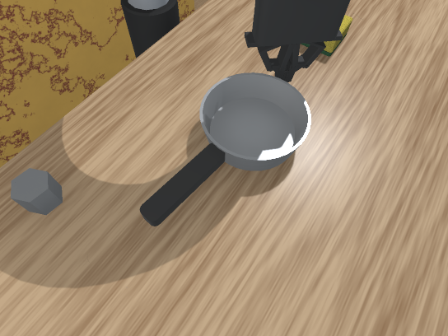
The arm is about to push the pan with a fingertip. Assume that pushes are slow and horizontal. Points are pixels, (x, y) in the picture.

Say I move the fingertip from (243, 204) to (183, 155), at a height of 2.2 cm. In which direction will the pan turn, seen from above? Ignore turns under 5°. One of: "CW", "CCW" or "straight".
CW
